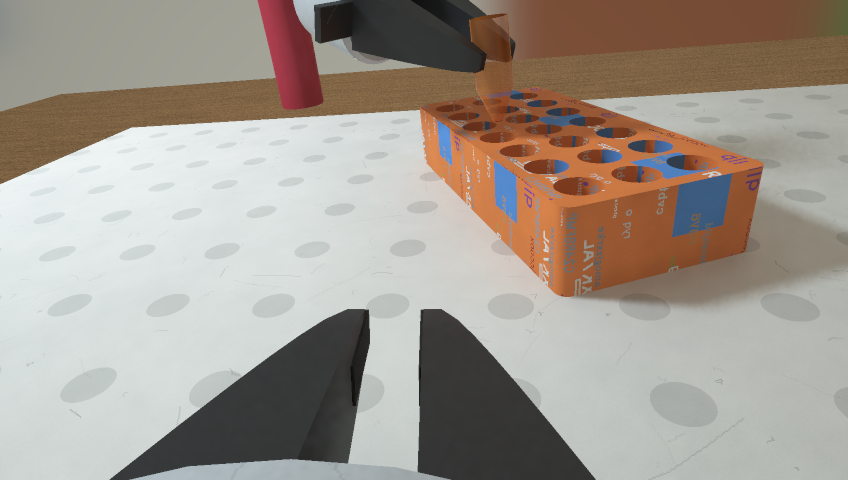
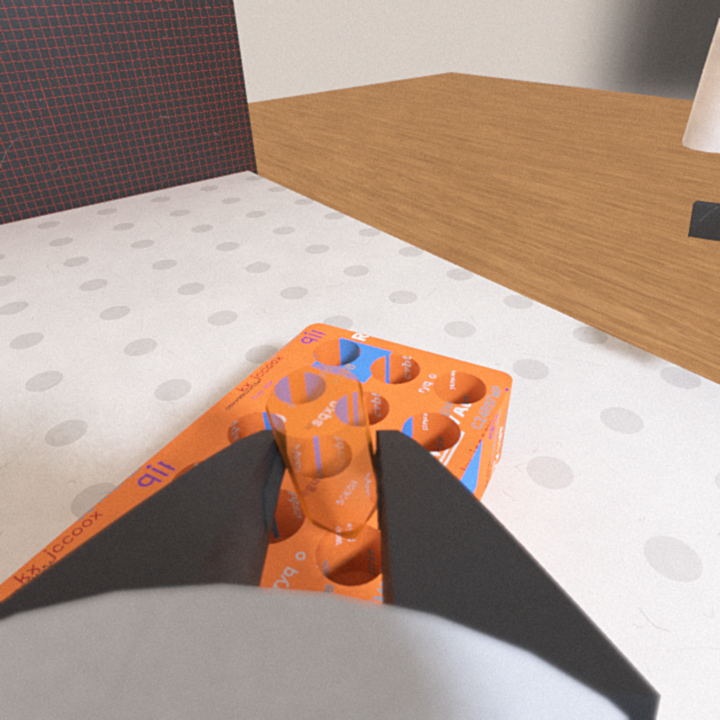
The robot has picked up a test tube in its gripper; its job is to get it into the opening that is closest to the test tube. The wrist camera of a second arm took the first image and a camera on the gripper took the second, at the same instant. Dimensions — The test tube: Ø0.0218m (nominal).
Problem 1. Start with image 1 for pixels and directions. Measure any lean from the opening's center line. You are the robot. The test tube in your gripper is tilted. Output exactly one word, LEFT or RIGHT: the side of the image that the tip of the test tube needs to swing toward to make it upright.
LEFT

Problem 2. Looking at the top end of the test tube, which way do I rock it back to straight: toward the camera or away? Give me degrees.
Toward the camera, 10°

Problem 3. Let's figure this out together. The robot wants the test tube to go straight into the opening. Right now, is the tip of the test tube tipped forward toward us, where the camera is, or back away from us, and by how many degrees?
Forward toward us, 10 degrees.
